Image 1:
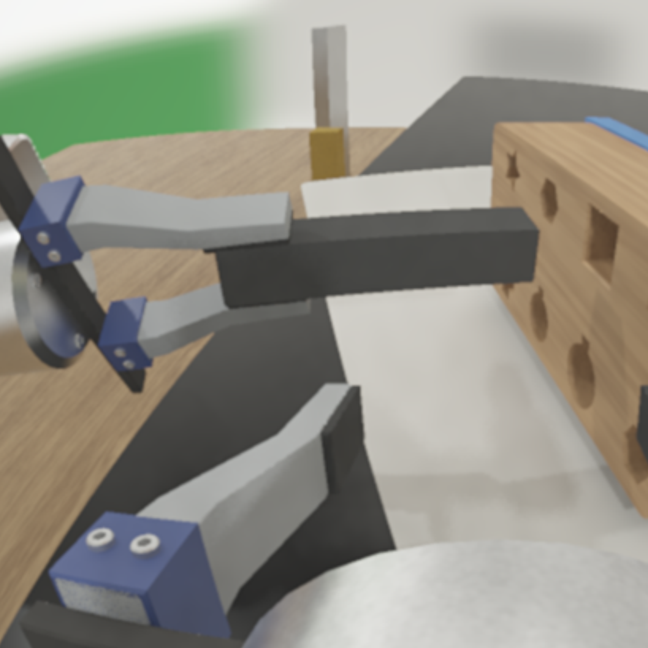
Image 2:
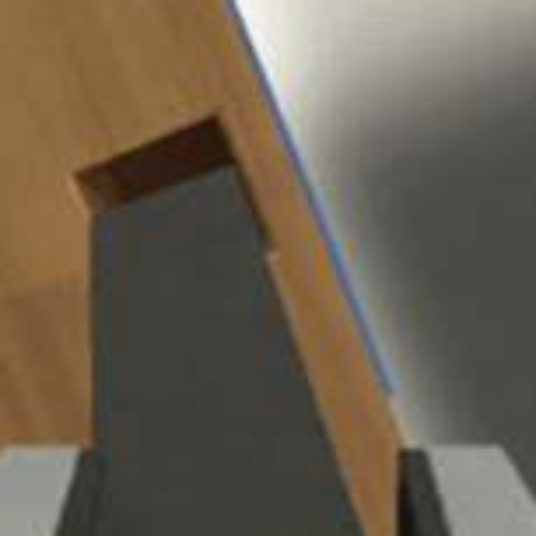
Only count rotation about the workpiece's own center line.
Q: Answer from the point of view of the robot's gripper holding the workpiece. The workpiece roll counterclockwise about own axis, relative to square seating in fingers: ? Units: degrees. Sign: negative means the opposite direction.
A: +19
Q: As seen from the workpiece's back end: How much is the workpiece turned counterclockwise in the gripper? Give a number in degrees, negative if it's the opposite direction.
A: +19
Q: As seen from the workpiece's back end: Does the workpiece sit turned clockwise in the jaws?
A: No
